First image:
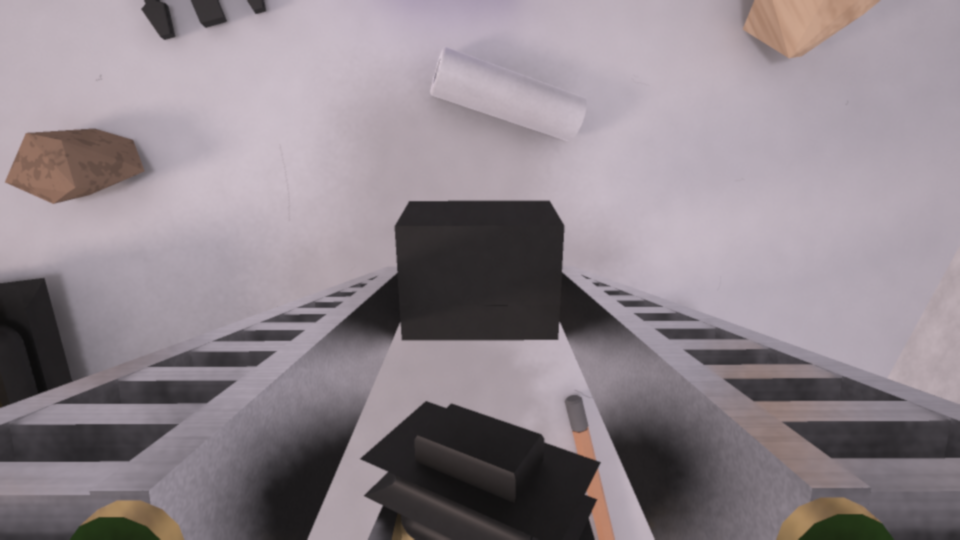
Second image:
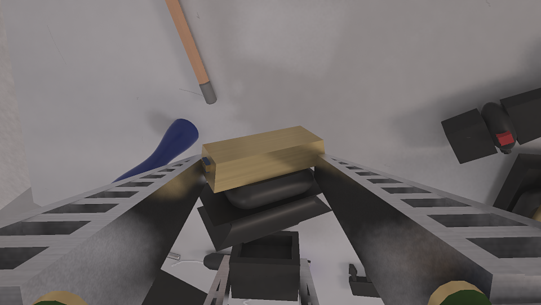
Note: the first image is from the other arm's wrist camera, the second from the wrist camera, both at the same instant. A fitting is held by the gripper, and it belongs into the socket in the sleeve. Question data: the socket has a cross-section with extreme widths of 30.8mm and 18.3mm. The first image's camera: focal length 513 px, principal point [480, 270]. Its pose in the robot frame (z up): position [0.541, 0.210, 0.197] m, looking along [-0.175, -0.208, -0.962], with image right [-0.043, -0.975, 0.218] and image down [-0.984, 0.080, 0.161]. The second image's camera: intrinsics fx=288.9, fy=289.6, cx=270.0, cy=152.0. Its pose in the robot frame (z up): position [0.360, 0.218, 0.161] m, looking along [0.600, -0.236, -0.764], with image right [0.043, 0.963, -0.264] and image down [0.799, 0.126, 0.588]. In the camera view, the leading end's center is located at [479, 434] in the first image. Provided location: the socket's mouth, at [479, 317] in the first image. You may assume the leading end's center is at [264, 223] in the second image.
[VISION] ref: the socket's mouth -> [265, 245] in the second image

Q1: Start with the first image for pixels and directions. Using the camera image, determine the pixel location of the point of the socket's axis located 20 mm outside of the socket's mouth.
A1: [480, 381]
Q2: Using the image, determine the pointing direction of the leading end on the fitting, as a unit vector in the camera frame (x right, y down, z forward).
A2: [0.00, -0.94, -0.34]
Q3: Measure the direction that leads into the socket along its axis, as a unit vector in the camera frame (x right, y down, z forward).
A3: [0.00, -0.94, -0.34]
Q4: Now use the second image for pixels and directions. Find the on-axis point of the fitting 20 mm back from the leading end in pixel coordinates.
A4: [264, 189]
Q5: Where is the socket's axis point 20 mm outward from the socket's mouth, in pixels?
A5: [265, 218]
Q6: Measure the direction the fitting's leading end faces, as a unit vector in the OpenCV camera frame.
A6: [-0.01, 0.89, 0.45]
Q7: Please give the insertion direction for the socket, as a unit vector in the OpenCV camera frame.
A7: [-0.01, 0.89, 0.45]
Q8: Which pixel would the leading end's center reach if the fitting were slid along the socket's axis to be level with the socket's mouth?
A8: [264, 263]
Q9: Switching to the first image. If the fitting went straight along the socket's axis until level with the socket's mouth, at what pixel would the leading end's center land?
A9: [479, 340]
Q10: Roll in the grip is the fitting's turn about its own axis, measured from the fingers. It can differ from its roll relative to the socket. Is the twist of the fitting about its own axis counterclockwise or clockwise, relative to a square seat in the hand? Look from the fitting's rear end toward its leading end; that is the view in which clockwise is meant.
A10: counterclockwise
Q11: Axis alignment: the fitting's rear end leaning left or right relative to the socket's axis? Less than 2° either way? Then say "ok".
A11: ok
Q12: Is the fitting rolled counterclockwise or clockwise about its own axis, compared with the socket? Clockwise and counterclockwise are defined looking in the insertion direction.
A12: counterclockwise
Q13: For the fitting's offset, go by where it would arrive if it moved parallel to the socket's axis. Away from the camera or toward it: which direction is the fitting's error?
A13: Toward the camera.
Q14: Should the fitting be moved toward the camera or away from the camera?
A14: away from the camera
